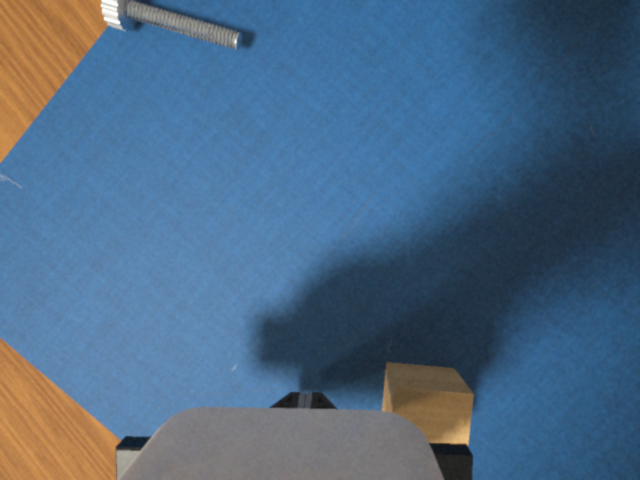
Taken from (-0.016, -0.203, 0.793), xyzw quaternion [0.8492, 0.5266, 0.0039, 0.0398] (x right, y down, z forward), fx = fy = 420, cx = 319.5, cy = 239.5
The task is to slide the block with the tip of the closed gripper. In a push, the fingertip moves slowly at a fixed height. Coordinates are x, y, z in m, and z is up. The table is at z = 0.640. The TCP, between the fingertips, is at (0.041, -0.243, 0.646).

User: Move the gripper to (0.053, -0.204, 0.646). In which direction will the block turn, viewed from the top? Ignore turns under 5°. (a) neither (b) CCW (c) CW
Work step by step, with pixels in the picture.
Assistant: The push goes from (306, 397) to (417, 381).
In the picture, it goes mostly right.
The center of mass is at (423, 407). Projected to the push's height, it's at (420, 400).
The push's line passes above the center of mass.
Pushing right, above the center of mass, turns it clockwise.
Answer: c
